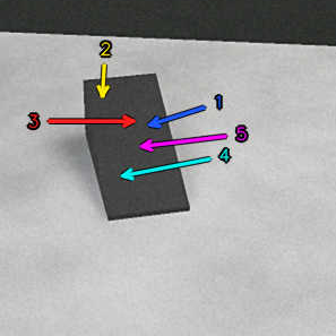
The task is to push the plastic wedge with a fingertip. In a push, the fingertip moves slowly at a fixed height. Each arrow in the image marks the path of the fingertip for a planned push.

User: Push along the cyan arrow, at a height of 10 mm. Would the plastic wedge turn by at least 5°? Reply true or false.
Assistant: true
